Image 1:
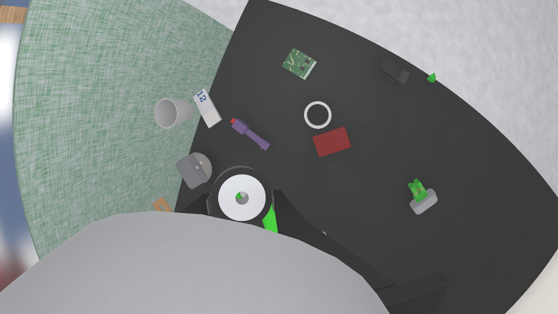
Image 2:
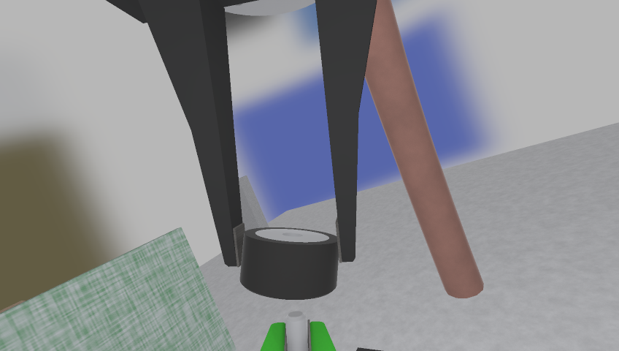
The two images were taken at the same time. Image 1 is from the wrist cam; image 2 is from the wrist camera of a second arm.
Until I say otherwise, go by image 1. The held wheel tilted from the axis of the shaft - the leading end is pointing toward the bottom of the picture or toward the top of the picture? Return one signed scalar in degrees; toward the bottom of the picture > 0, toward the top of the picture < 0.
0
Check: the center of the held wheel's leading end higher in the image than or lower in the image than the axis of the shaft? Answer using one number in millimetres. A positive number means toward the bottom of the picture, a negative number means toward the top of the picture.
-2
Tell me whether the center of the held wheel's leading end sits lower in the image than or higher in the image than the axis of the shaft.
Higher
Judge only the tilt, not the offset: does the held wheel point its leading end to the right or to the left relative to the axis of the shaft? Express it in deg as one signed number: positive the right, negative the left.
-9
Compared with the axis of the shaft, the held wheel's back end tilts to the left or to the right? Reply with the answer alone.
Right
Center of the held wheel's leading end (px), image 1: [240, 192]
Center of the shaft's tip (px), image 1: [245, 193]
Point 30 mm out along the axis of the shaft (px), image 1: [241, 201]
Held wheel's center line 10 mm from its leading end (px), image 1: [241, 195]
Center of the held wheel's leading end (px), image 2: [288, 281]
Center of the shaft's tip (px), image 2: [295, 314]
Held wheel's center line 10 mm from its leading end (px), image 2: [290, 256]
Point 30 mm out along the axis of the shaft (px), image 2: [290, 237]
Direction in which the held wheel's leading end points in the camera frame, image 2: [-0.08, 0.99, -0.06]
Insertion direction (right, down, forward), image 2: [0.08, 0.99, -0.10]
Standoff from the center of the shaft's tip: 12 mm
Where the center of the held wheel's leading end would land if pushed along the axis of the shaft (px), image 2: [290, 311]
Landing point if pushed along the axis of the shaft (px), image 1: [241, 190]
